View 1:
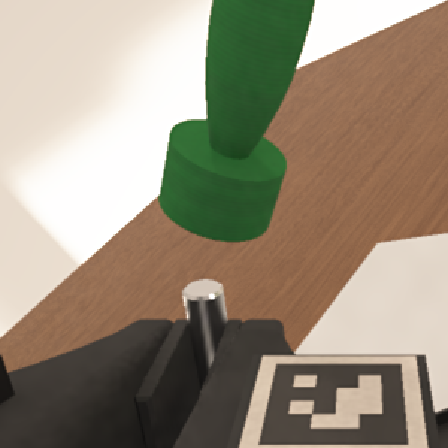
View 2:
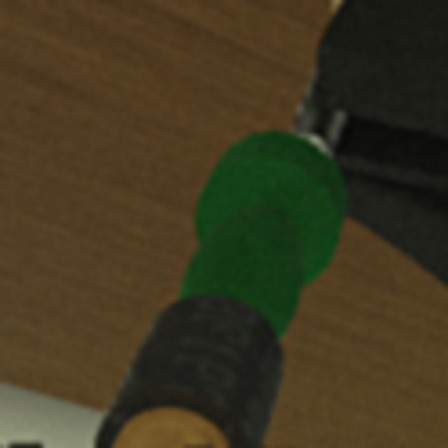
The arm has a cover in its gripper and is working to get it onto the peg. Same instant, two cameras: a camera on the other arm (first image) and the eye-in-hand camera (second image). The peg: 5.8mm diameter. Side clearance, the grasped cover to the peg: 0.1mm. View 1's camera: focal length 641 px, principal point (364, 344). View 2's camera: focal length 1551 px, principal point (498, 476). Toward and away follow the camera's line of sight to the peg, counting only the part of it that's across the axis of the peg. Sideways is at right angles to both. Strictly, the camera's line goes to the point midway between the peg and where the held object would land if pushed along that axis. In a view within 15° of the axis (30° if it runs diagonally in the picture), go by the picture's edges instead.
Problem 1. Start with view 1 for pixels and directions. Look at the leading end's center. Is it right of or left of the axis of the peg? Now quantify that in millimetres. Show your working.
Leading end at (215, 210), peg at (202, 287)
Gap along the axis ≈ 11.7 mm
Pushed straight on, it lands at (225, 286)
Its miss has a component of 23.4 px right
Scale that way ≈ 7.07 px/mm
Offset = 23.4 / 7.07 = 3.3 mm
Answer: right, 3.3 mm
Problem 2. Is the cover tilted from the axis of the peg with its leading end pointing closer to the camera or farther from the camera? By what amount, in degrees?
farther, 11 degrees
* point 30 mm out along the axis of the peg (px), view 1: (165, 65)
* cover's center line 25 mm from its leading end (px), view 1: (260, 20)
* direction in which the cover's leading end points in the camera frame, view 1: [-0.34, 0.71, 0.61]
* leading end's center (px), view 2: (278, 197)
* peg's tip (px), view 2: (306, 157)
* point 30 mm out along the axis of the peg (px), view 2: (238, 335)
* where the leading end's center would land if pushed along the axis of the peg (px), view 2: (303, 132)
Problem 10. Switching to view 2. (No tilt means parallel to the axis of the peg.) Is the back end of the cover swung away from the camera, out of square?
No
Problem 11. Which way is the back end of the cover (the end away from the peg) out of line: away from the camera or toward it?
Toward it
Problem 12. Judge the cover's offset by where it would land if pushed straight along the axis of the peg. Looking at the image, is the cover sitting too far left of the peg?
Yes
